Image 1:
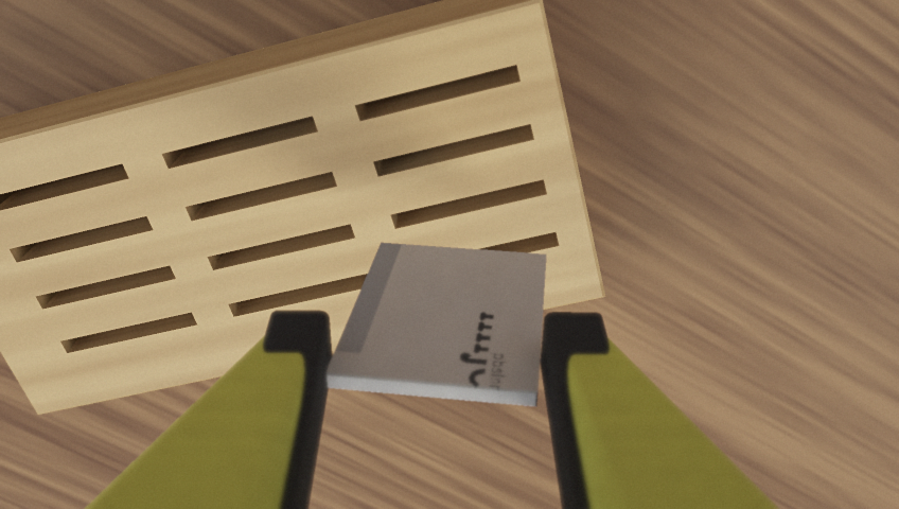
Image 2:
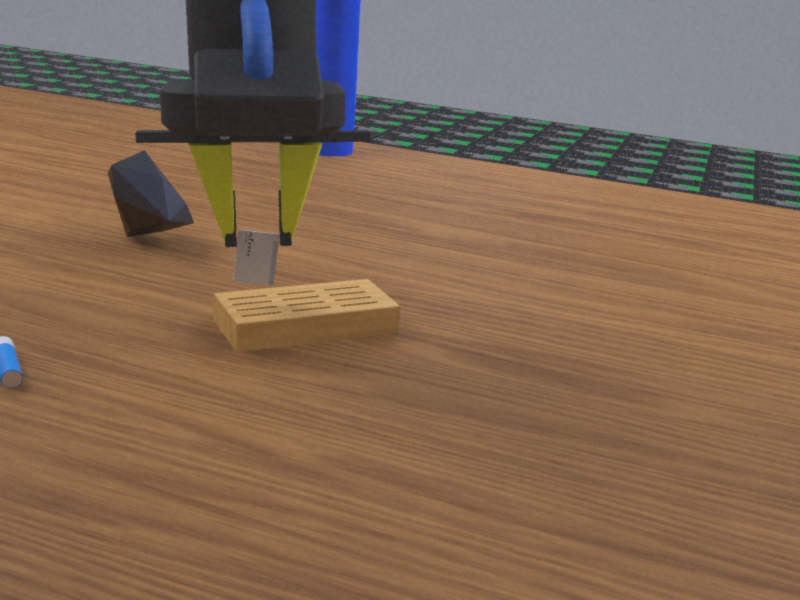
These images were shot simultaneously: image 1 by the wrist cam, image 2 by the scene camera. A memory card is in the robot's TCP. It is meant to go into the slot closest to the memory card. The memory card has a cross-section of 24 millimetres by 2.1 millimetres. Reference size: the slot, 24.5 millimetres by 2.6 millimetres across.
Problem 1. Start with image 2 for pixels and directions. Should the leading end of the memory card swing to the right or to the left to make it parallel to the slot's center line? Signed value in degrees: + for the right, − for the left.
5

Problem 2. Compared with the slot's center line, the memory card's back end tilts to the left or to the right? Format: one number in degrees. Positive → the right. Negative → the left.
5

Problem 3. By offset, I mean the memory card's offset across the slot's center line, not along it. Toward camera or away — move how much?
3 mm toward the camera.

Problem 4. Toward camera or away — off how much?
3 mm away from the camera.

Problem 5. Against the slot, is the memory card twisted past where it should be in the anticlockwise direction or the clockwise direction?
clockwise

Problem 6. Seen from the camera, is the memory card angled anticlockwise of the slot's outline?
No

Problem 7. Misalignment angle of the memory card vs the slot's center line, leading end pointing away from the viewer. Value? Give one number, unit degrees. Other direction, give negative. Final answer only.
-2

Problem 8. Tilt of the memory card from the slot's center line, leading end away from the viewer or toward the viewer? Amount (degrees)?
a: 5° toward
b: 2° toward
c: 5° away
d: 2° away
b
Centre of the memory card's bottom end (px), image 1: (463, 253)
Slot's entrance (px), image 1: (468, 204)
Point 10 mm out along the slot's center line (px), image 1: (466, 232)
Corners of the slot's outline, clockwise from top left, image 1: (390, 214), (543, 179), (547, 194), (395, 229)
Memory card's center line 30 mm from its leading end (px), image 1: (432, 379)
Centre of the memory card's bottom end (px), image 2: (253, 283)
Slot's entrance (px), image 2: (252, 302)
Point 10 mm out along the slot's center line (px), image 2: (252, 287)
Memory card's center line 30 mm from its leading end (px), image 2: (258, 235)
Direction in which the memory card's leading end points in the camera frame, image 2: [-0.17, 0.93, 0.33]
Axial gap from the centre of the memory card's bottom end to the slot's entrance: 12 mm
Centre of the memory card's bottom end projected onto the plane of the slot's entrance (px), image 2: (252, 301)
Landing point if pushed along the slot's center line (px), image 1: (464, 219)

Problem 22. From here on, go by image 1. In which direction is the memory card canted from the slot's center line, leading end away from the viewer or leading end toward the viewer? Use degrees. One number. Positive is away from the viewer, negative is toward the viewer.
-2
